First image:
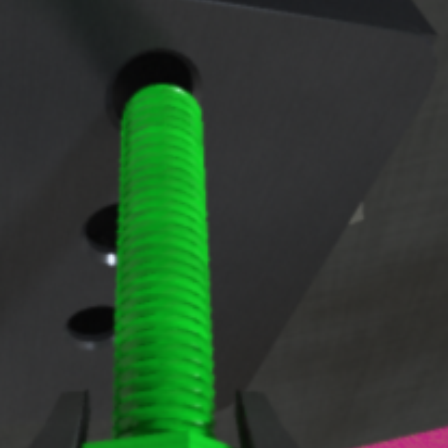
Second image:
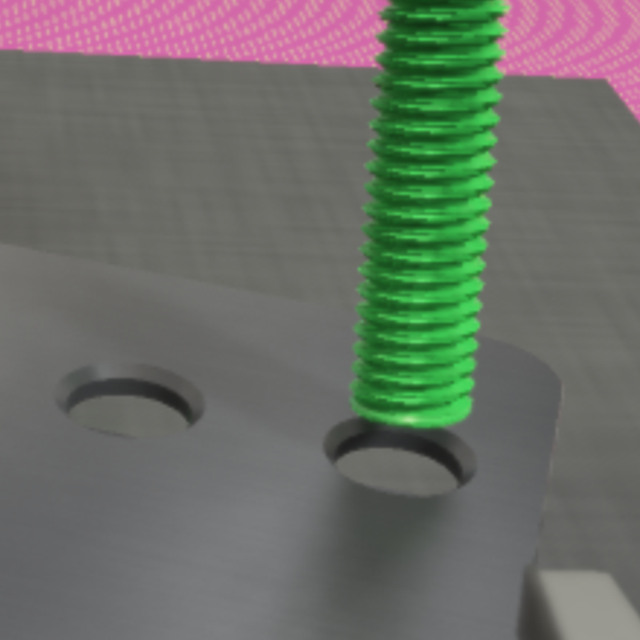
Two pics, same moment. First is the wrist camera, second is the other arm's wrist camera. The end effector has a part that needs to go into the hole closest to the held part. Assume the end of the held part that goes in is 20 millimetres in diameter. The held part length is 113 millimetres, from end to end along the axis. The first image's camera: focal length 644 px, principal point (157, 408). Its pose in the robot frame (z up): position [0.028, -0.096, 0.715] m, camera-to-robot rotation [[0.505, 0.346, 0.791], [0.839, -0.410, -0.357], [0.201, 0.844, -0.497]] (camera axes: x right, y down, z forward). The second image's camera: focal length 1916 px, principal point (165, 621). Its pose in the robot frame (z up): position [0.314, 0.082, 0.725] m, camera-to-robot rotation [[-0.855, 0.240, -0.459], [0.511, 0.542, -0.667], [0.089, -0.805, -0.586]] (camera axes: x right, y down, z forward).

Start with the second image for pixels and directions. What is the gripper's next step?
Swing the part's tail end 5.5° right and 10.8° toward the camera, pivoting on its tip. Then guide it straight in.
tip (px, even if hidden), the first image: (161, 118)
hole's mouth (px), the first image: (154, 98)
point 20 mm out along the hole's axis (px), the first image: (170, 148)
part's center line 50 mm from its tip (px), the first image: (162, 280)
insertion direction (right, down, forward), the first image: [-0.20, -0.84, 0.50]
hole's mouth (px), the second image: (400, 453)
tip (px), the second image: (409, 409)
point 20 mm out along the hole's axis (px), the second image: (420, 345)
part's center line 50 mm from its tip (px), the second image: (436, 92)
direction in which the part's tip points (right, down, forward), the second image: [-0.03, 0.91, 0.41]
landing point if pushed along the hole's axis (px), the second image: (401, 454)
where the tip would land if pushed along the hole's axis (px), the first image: (155, 97)
